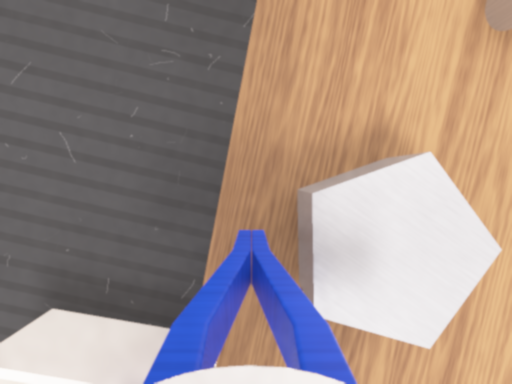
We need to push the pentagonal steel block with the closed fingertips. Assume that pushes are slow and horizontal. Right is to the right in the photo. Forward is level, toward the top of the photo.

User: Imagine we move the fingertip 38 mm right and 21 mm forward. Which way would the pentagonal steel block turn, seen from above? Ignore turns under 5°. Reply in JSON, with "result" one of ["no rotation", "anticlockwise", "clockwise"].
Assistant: {"result": "clockwise"}
